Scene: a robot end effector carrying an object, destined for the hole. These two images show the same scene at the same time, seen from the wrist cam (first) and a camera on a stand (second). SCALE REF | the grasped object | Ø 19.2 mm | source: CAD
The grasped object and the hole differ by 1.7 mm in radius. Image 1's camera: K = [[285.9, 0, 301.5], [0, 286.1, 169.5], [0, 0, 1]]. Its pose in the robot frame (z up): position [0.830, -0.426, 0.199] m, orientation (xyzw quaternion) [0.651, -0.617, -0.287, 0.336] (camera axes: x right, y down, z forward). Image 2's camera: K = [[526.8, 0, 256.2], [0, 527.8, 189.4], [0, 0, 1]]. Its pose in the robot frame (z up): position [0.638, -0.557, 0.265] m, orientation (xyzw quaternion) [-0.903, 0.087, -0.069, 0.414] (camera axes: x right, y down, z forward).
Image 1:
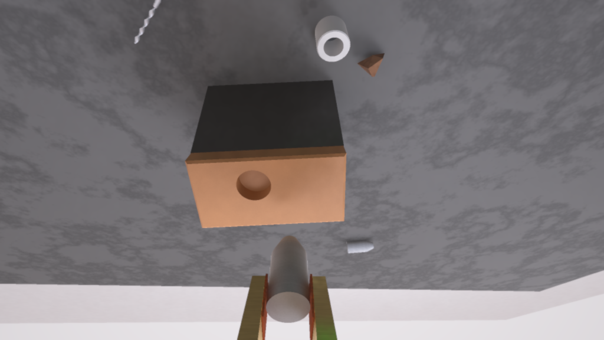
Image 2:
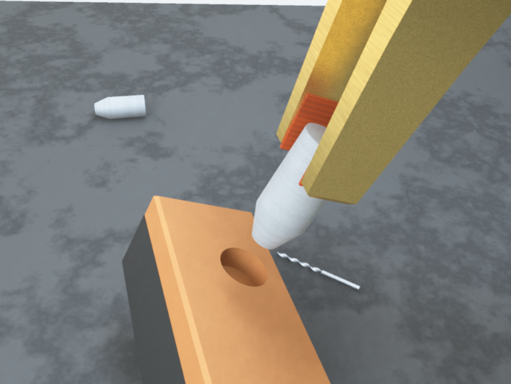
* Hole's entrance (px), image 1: (253, 185)
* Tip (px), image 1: (289, 242)
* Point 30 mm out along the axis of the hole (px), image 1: (247, 213)
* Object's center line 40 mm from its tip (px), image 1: (288, 301)
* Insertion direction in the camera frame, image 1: [-0.02, -0.46, 0.89]
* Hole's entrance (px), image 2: (244, 266)
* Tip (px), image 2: (264, 239)
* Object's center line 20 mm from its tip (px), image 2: (293, 196)
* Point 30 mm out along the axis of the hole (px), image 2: (276, 215)
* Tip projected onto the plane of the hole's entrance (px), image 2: (222, 305)
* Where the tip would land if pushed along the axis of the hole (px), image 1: (290, 206)
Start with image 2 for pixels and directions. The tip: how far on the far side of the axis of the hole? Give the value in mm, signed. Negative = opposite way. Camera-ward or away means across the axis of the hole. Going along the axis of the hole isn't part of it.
-29.0
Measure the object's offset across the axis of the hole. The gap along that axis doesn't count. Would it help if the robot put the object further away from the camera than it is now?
Yes
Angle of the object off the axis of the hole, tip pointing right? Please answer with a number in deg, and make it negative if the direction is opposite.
-2
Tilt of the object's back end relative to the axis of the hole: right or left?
Right
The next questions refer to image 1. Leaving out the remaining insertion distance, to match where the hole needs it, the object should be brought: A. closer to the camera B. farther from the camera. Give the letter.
A
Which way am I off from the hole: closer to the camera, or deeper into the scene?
Deeper into the scene.
